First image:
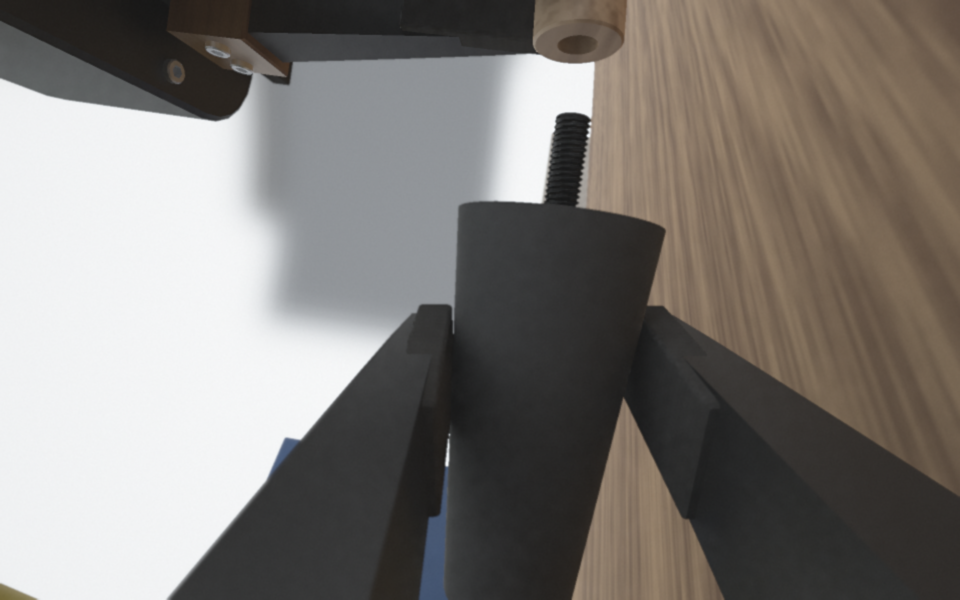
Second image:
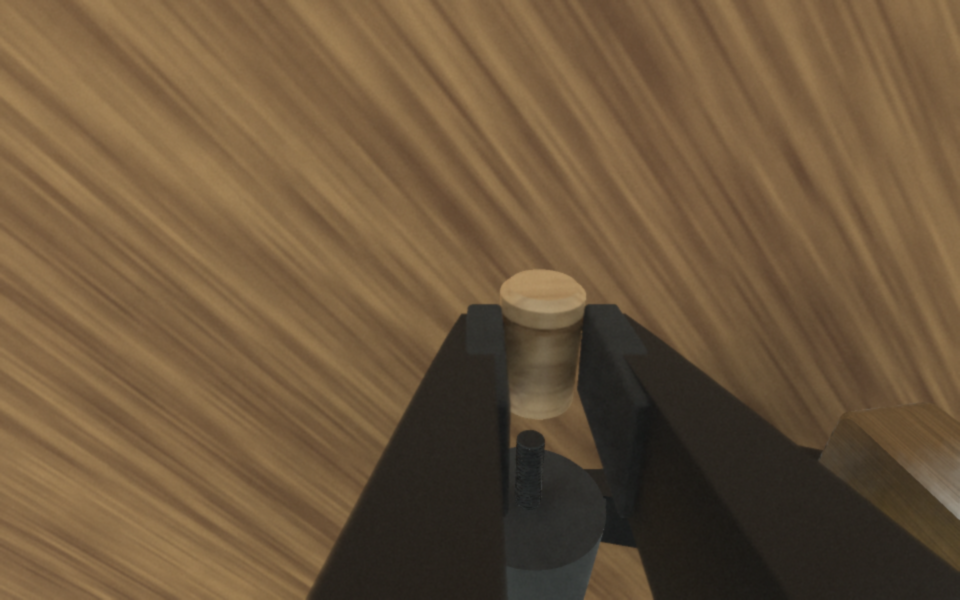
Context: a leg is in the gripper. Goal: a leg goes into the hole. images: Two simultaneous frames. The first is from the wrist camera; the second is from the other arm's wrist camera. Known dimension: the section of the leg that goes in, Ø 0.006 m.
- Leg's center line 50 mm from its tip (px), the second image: (522, 597)
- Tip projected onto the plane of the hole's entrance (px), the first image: (578, 45)
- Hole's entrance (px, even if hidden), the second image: (534, 394)
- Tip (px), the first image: (573, 117)
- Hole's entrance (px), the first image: (577, 45)

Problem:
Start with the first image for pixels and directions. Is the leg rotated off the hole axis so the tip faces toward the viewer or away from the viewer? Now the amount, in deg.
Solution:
Away, 1°
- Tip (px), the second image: (530, 438)
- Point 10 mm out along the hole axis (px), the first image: (573, 107)
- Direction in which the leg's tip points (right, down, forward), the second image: [0.00, -0.91, -0.41]

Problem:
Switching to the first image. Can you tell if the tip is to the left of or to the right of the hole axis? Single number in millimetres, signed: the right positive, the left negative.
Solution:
0.1
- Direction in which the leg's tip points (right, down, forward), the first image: [0.13, -0.99, -0.05]
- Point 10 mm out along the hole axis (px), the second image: (531, 432)
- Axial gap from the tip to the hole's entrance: 11.6 mm
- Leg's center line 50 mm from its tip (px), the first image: (530, 415)
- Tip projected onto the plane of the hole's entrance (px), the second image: (534, 394)

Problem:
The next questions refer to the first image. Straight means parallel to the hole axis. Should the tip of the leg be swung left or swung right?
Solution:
It should be swung left.

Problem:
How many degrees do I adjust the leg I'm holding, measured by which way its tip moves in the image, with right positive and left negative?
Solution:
-4°
